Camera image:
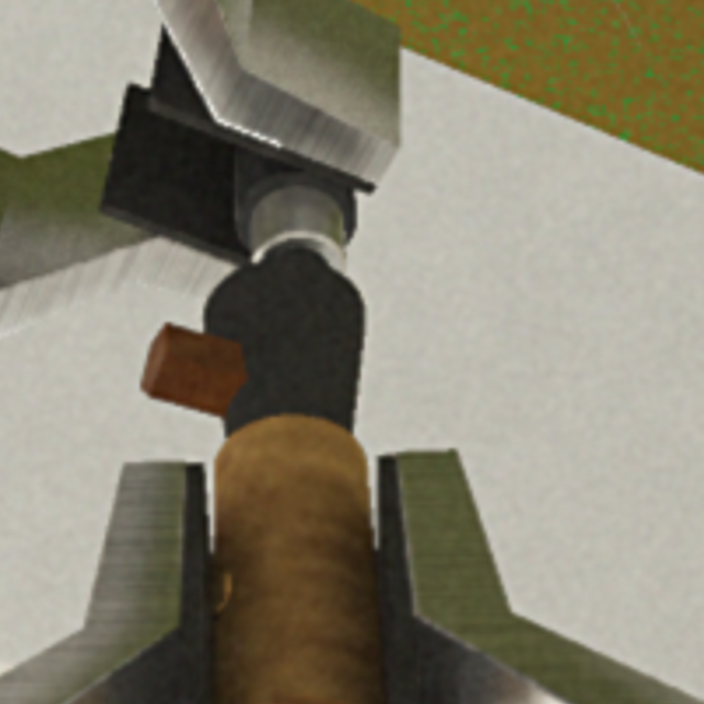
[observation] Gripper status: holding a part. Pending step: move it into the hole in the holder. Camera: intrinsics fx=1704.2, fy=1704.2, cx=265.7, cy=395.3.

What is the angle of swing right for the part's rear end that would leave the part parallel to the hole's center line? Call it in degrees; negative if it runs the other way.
0.0
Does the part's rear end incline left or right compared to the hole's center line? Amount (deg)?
0.0°
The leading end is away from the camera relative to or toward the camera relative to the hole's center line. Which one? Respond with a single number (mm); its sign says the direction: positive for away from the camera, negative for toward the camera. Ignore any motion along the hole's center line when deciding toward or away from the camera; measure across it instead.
-0.8
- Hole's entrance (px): (299, 271)
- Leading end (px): (282, 275)
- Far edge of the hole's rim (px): (300, 294)
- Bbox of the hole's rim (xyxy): [268, 247, 330, 294]
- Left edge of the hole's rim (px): (268, 272)
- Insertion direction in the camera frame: [-0.02, -0.70, 0.71]
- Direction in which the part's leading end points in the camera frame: [-0.02, -0.70, 0.71]
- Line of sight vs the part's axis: 40.6°
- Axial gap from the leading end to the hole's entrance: 1.4 mm
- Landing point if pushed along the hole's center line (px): (282, 265)
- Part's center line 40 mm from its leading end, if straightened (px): (296, 606)
